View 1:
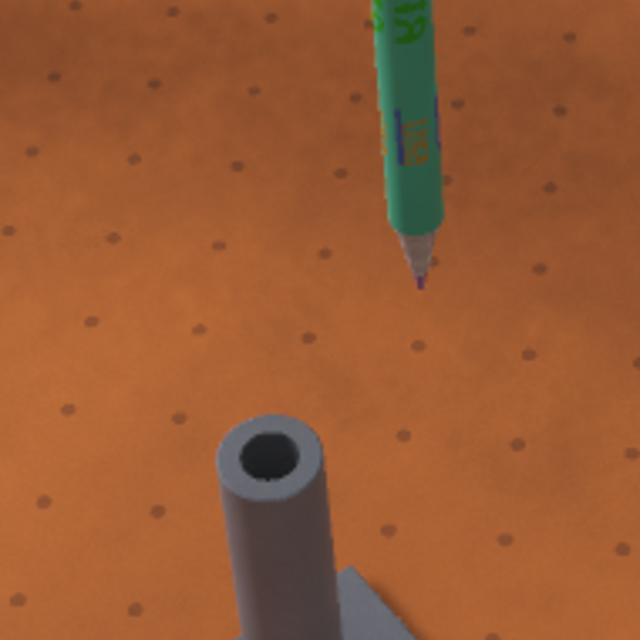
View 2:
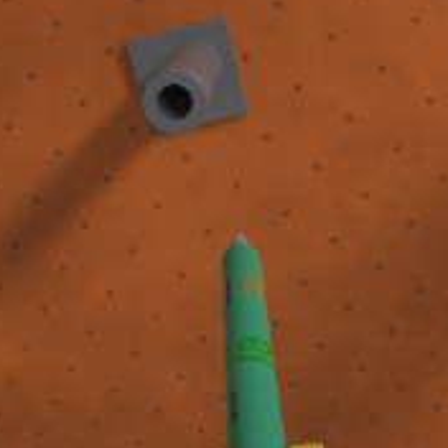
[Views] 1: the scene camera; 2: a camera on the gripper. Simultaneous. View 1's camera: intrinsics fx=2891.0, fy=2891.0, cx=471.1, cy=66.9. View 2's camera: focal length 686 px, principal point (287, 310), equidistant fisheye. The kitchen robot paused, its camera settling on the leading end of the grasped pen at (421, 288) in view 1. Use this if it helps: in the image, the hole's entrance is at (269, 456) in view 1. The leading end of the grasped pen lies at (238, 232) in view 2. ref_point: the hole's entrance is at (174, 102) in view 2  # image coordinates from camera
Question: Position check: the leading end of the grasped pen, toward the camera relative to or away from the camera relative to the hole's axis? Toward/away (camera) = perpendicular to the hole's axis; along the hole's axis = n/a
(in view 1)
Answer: away
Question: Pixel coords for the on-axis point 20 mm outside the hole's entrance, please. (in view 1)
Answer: (260, 384)
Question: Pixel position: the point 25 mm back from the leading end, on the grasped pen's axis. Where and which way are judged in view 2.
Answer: (241, 272)
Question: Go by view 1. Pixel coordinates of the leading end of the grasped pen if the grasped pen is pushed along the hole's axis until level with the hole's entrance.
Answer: (422, 313)
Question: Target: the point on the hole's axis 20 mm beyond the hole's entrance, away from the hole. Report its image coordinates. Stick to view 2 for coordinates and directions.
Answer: (165, 118)
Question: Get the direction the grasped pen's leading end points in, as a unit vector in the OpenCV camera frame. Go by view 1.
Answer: [0.03, 0.73, 0.68]
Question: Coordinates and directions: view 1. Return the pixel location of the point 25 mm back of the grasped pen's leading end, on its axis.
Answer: (414, 188)
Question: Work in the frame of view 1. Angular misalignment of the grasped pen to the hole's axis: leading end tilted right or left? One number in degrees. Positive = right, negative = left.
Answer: +0.2
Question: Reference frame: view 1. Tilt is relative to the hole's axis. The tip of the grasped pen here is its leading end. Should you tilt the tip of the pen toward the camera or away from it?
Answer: away
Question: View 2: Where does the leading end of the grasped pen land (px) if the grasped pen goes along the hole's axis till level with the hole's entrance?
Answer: (239, 223)
